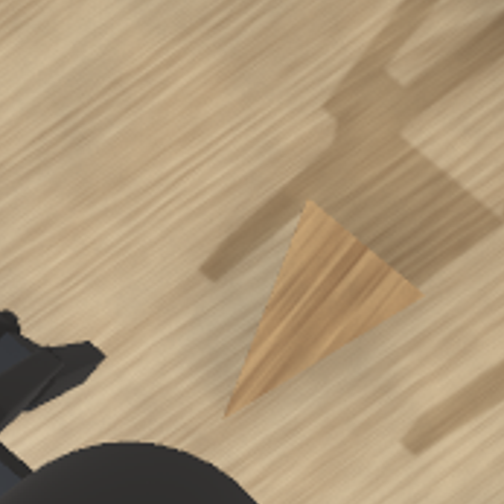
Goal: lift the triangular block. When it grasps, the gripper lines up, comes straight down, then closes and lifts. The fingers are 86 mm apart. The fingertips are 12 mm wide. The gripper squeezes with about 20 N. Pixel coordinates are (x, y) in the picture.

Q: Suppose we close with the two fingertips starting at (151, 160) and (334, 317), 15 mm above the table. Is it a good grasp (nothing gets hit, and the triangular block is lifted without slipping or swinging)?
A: No
